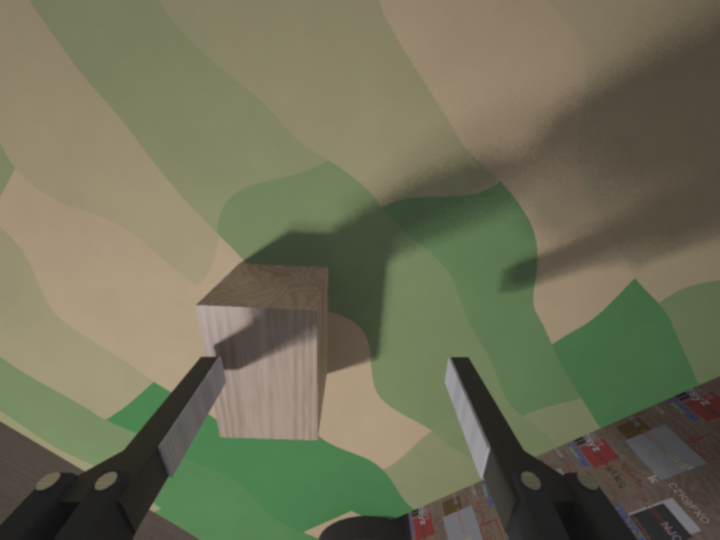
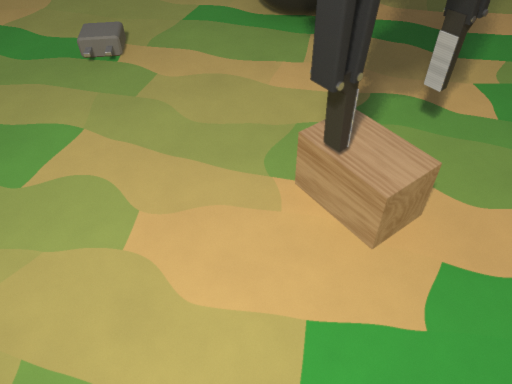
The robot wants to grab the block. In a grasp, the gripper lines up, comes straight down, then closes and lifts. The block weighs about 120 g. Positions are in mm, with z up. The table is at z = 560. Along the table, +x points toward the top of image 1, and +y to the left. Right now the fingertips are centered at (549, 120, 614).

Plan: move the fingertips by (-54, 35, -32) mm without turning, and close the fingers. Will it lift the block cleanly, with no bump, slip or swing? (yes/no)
yes
